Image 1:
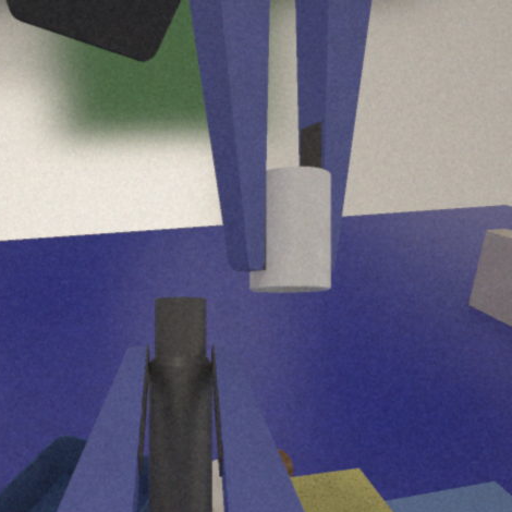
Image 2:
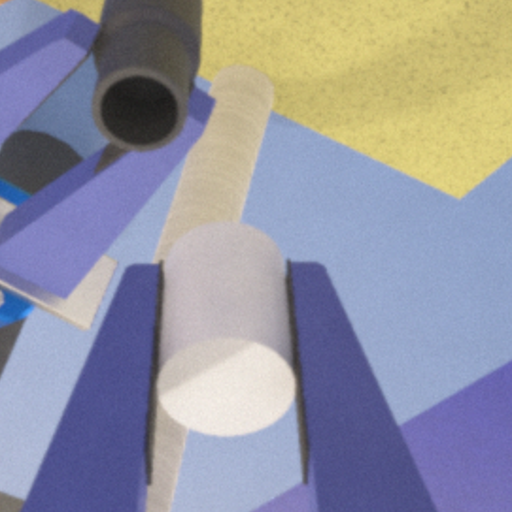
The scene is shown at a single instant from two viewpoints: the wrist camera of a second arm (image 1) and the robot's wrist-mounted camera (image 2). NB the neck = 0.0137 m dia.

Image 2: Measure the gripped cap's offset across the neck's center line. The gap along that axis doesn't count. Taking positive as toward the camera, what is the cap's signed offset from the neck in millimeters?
-26.5 mm
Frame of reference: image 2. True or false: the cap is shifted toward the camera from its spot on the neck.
False
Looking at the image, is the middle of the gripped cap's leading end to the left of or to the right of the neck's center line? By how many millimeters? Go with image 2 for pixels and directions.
right, 13.9 mm
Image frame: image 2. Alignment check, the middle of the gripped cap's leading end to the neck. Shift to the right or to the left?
left
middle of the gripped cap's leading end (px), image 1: [289, 289]
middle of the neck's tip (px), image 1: [180, 298]
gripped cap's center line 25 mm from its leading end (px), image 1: [289, 184]
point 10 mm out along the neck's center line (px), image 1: [180, 261]
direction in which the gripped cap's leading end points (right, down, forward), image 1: [0.00, 1.00, 0.00]
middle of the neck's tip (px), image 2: [139, 111]
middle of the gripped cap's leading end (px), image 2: [224, 268]
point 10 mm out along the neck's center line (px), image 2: [134, 147]
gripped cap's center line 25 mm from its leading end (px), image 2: [225, 380]
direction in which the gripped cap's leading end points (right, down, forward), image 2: [0.02, -0.60, 0.80]
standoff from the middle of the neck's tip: 1.2 mm
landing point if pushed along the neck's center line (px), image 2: [224, 263]
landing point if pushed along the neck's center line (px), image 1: [289, 294]
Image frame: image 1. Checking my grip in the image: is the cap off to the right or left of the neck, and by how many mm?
Right, 27.2 mm
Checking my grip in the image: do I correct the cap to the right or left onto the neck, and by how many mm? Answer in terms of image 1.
Left, 27.2 mm
